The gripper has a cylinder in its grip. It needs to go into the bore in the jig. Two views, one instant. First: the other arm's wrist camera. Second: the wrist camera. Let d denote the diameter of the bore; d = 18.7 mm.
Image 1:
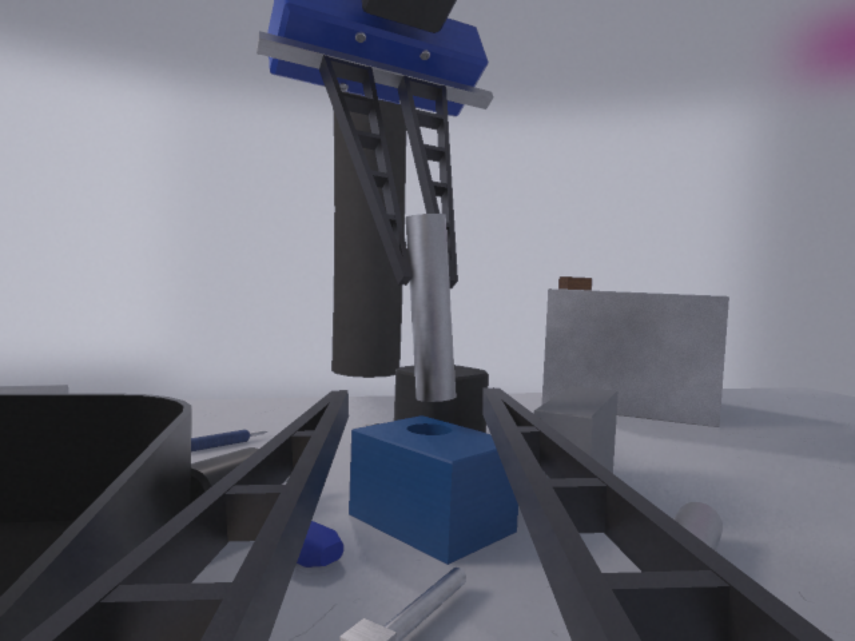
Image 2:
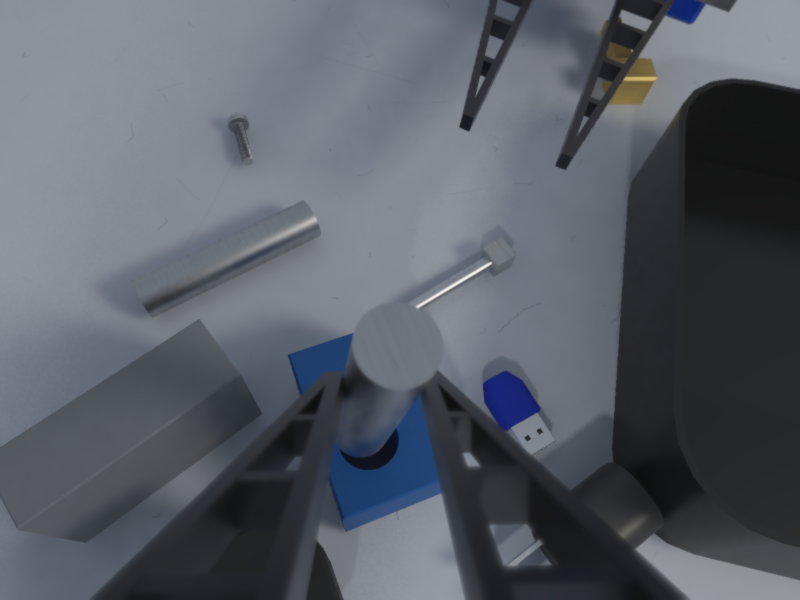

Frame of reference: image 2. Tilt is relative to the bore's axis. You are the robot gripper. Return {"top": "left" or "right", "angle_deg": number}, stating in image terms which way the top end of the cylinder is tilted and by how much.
{"top": "right", "angle_deg": 5}
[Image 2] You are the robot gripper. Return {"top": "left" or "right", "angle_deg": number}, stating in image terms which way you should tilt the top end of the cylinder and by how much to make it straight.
{"top": "left", "angle_deg": 5}
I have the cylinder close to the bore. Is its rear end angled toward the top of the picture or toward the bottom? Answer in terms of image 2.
Bottom
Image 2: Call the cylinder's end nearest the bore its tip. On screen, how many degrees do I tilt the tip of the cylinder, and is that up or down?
3°, down
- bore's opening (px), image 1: (429, 429)
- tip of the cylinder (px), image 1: (436, 397)
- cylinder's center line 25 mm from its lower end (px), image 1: (432, 336)
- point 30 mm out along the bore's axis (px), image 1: (432, 356)
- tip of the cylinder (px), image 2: (360, 428)
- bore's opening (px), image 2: (368, 439)
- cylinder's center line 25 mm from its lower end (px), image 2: (369, 408)
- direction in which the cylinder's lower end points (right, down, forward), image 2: [-0.14, 0.40, 0.91]
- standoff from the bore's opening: 13.0 mm
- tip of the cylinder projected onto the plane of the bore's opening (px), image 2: (360, 439)
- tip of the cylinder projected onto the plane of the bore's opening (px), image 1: (434, 428)
